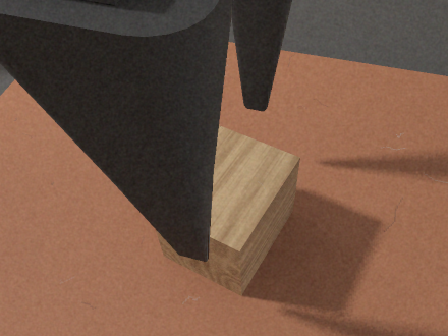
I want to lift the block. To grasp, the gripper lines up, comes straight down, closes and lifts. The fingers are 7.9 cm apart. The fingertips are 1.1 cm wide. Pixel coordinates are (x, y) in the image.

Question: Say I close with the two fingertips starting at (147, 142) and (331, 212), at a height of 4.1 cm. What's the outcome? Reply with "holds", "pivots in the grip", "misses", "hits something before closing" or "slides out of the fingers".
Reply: misses
